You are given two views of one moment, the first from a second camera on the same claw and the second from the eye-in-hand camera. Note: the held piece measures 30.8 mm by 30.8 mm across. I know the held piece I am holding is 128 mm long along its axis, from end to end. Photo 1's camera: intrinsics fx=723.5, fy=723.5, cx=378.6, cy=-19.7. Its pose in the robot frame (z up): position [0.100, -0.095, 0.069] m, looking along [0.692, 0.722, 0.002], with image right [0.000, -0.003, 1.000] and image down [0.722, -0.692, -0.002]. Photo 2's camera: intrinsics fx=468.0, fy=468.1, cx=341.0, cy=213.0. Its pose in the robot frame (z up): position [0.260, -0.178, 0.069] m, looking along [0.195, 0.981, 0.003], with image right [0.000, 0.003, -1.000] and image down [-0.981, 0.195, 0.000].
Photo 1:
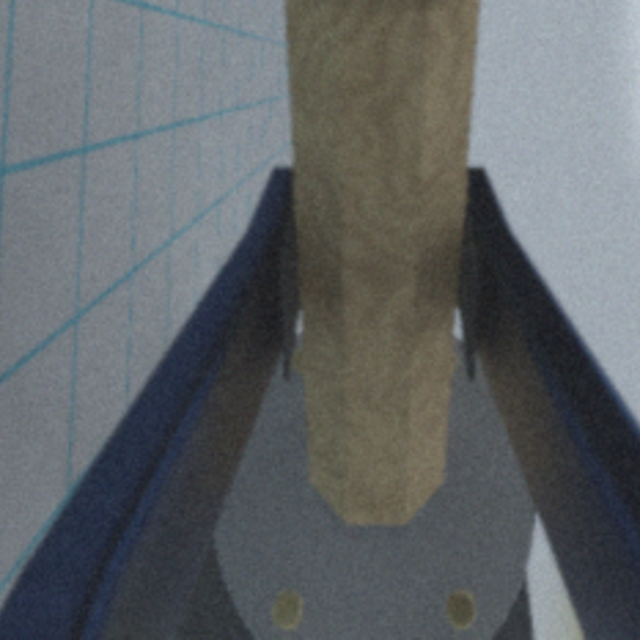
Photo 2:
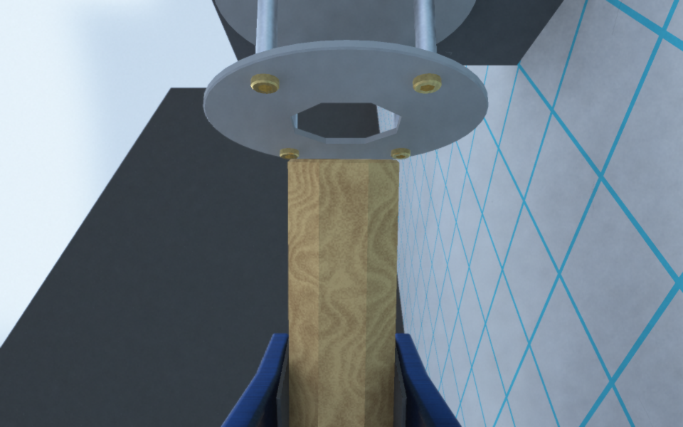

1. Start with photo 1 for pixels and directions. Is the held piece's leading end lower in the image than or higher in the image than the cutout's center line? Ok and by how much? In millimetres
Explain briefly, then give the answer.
Tip at (376, 455), cutout at (373, 461)
Gap along the axis ≈ 10.8 mm
Pushed straight in, it lands at (376, 466)
Its miss has a component of 5.2 px toward the bottom of the picture
Scale that way ≈ 4.69 px/mm
Offset = 5.2 / 4.69 = 1.1 mm
=> 1.1 mm lower
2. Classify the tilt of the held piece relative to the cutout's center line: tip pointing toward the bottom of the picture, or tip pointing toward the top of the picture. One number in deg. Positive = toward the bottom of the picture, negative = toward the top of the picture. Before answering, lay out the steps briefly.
Tip at (376, 455)
50 mm back along its center line: (378, 307)
If it were straight, that would be at (375, 385)
The difference has a component of 82.5 px toward the top of the picture
At about 5.26 px/mm, that's 82.5 / 5.26 = 15.7 mm
Its rear end leans asin(15.7 / 50) = 18° that way, so its tip points toward the bottom of the picture
=> 18
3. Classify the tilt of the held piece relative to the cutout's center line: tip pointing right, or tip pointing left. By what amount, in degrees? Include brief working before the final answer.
Tip at (376, 455)
50 mm back along its center line: (378, 307)
If it were straight, that would be at (375, 385)
The difference has a component of 2.3 px right
At about 4.98 px/mm, that's 2.3 / 4.98 = 0.5 mm
Its rear end leans asin(0.5 / 50) = 1° that way, so its tip points left
=> 1 deg left
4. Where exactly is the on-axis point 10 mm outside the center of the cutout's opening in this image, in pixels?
(373, 450)
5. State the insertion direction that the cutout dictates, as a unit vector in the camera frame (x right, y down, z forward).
[0.00, 0.72, 0.69]
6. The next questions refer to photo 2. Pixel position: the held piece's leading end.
(343, 159)
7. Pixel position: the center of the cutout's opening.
(345, 125)
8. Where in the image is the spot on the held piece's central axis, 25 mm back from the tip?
(342, 244)
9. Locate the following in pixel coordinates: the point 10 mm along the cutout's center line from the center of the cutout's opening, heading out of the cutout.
(345, 157)
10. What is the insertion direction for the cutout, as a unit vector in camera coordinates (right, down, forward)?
[0.00, -0.98, 0.20]
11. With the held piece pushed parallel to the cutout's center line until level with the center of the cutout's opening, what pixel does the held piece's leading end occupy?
(343, 124)
